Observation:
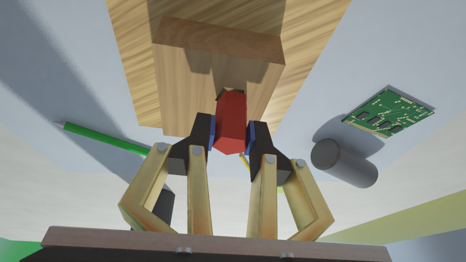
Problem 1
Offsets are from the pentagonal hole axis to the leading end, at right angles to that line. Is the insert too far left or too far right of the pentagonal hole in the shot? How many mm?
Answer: Right, 1.1 mm
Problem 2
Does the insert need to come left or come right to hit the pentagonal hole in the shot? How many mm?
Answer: Left, 1.1 mm
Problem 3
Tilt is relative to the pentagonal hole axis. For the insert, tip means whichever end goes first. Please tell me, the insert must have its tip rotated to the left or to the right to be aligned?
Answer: To the left.
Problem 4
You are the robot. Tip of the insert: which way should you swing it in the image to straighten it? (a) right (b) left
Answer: b
